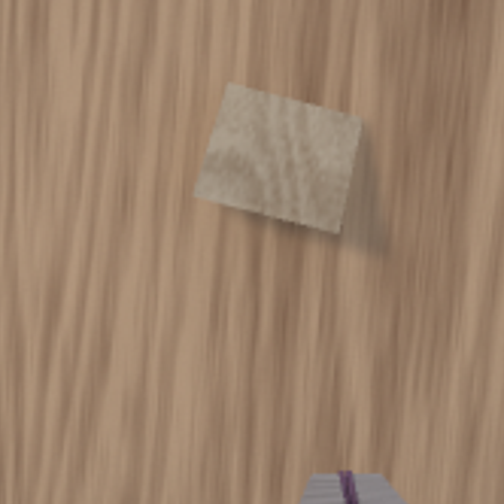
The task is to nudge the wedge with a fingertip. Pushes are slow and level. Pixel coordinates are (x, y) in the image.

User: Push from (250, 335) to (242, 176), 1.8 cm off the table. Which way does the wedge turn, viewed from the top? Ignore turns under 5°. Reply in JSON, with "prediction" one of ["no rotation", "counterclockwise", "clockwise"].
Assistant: {"prediction": "clockwise"}
